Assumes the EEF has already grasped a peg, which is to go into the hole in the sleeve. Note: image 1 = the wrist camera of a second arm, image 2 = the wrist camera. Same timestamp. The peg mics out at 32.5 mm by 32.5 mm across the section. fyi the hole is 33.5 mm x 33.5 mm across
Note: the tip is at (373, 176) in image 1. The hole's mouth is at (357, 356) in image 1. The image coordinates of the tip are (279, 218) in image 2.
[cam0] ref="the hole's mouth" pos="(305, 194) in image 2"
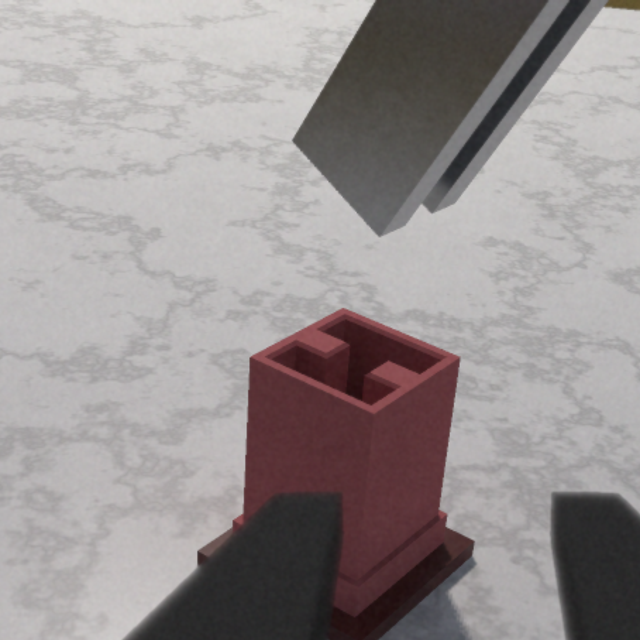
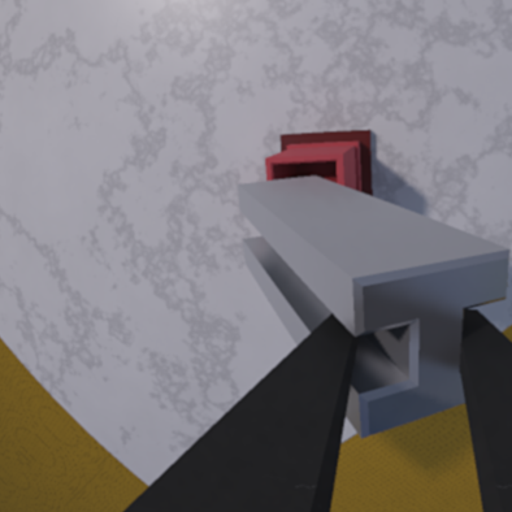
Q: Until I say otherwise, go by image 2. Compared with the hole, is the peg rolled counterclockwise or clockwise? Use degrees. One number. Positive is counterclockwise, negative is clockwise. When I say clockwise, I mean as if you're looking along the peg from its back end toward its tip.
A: -1
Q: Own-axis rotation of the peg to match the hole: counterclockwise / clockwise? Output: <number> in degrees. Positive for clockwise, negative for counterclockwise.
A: -1
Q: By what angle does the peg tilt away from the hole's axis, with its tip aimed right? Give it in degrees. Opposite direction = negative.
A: -29
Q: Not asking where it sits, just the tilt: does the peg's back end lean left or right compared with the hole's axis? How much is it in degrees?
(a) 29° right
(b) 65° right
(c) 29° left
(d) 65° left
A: a
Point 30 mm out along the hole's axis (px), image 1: (366, 256)
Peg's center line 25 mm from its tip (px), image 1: (422, 104)
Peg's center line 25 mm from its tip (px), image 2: (295, 232)
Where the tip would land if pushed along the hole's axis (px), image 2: (305, 195)
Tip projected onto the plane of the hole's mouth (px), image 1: (357, 357)
